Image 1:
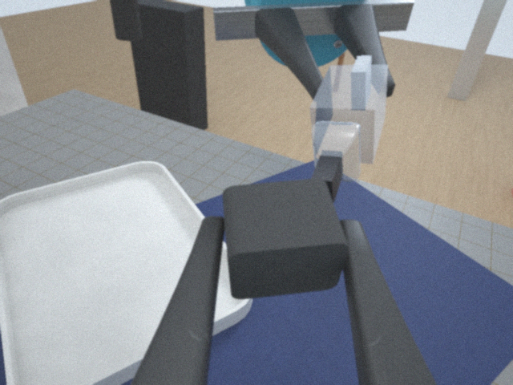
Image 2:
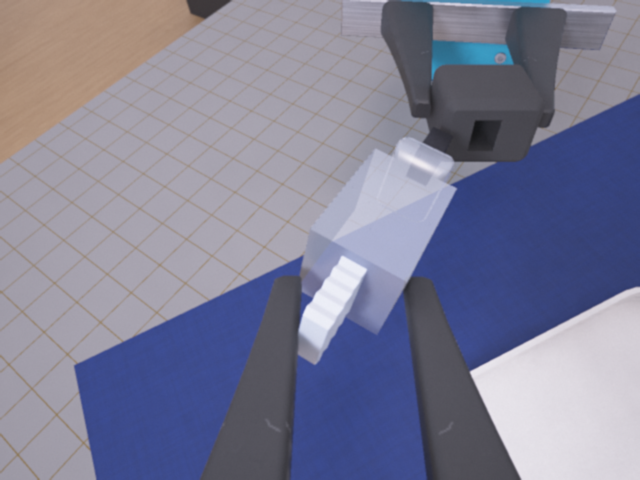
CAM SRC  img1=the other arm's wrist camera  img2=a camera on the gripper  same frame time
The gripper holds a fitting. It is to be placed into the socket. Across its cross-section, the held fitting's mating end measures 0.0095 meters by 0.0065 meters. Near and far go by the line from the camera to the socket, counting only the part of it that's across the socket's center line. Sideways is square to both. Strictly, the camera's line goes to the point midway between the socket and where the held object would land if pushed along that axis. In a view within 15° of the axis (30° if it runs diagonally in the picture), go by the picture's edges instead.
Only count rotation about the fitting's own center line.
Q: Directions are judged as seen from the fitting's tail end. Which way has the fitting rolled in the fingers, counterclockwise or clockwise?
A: Clockwise
